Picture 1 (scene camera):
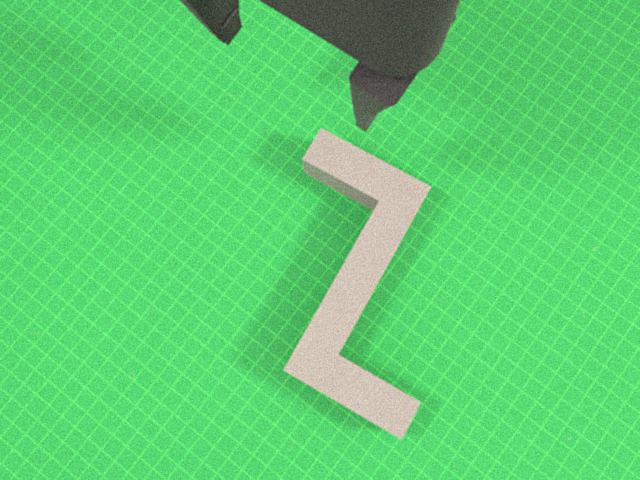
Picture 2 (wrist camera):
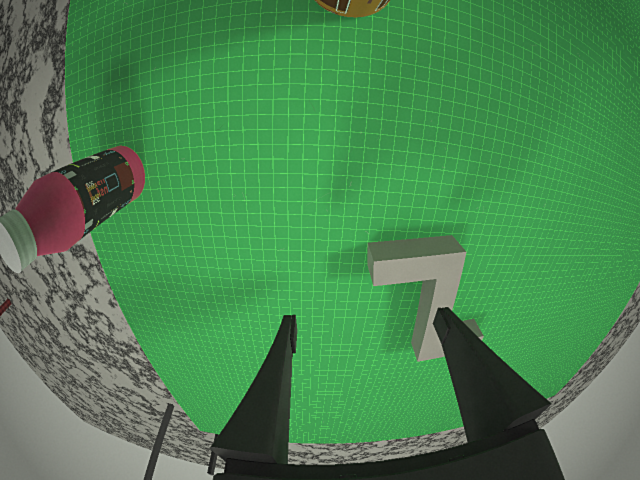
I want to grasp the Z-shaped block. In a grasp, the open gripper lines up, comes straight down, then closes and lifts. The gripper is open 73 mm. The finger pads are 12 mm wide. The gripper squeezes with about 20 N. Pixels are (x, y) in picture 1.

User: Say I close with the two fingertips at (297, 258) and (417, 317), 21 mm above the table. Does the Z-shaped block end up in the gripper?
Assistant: Yes
